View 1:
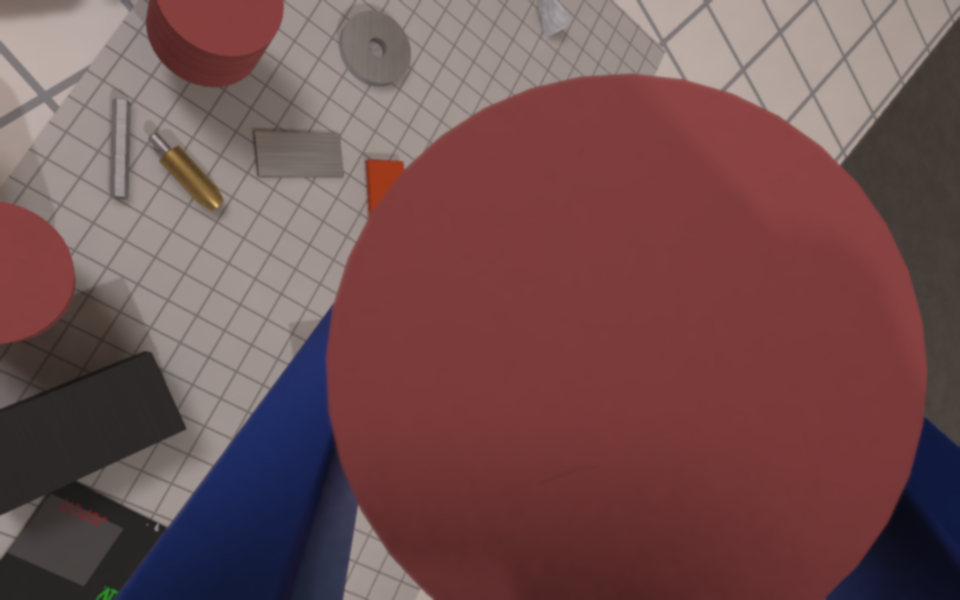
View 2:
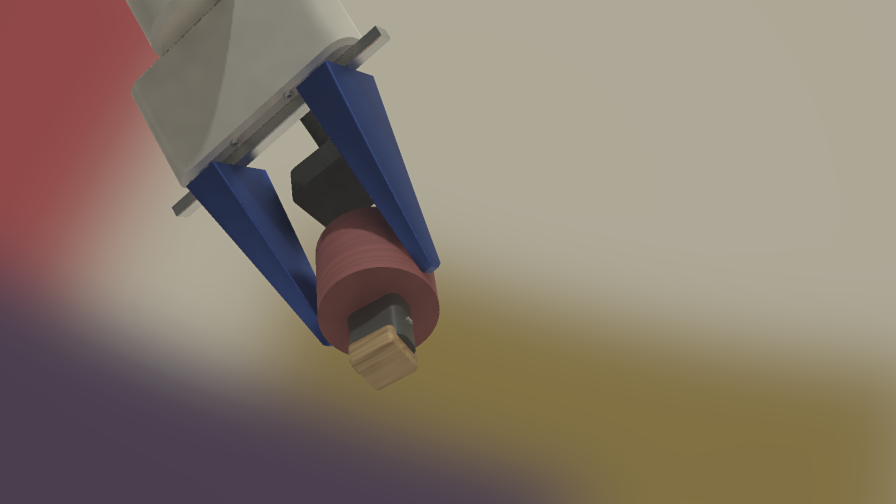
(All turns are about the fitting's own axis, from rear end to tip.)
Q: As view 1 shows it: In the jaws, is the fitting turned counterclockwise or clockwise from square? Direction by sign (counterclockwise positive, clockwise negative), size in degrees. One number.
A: 11
